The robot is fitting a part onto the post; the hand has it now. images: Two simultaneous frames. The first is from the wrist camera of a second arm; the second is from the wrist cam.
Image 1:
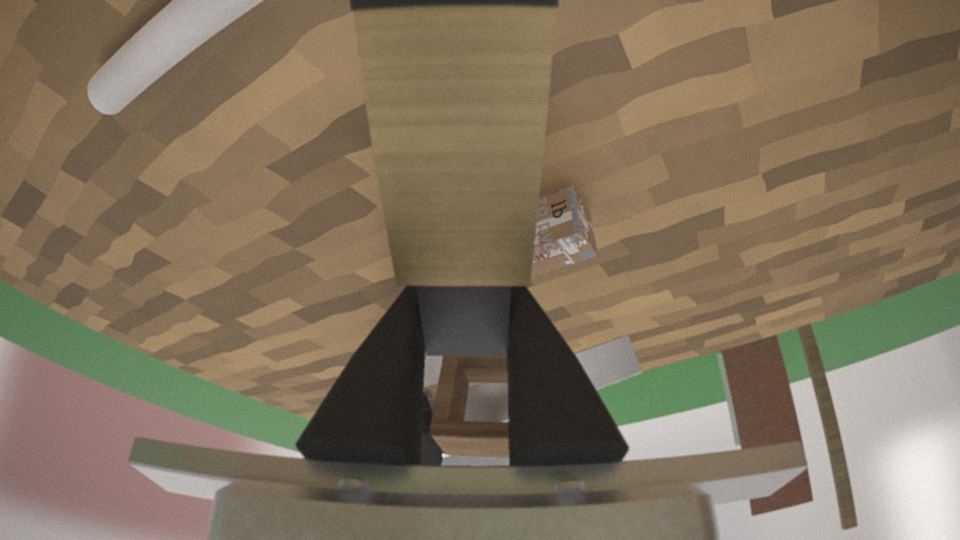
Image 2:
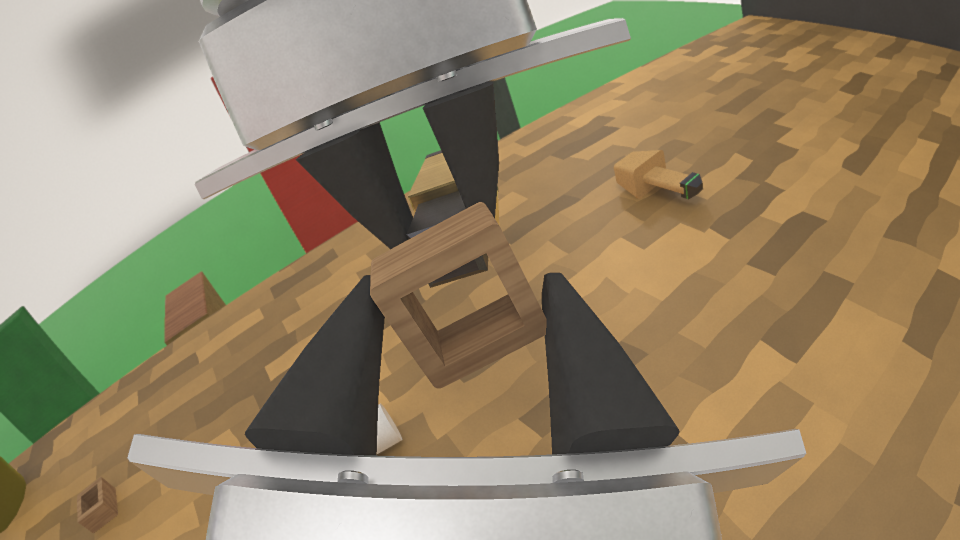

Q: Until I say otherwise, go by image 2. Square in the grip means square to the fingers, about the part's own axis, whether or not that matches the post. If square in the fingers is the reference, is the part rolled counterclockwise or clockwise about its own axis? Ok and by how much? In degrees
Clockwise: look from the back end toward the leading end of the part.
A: counterclockwise, 26 degrees
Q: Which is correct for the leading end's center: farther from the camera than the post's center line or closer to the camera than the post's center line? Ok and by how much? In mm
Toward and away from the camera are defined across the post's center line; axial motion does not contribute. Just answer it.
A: closer, 5.2 mm
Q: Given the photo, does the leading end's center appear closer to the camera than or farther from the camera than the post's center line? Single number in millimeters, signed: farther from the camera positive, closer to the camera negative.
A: -5.2
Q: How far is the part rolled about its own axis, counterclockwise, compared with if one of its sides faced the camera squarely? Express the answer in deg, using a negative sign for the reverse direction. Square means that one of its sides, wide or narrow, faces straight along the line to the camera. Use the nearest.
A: 12
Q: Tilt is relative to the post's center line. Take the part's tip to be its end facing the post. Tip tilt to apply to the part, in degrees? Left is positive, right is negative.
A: -11°
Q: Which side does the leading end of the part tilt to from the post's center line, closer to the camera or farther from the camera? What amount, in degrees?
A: farther, 4 degrees
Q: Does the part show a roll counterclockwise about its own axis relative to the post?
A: yes
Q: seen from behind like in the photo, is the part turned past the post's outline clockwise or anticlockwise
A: anticlockwise
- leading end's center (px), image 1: (487, 389)
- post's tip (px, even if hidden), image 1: (467, 328)
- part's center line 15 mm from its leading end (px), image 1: (496, 411)
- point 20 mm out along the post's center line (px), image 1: (468, 372)
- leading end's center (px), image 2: (454, 281)
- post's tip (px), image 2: (447, 255)
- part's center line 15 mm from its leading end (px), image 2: (464, 312)
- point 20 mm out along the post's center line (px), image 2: (440, 291)
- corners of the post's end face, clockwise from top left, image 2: (414, 241), (461, 226), (478, 269), (433, 283)
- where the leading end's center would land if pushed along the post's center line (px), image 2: (460, 240)
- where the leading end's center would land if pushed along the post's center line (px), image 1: (488, 340)
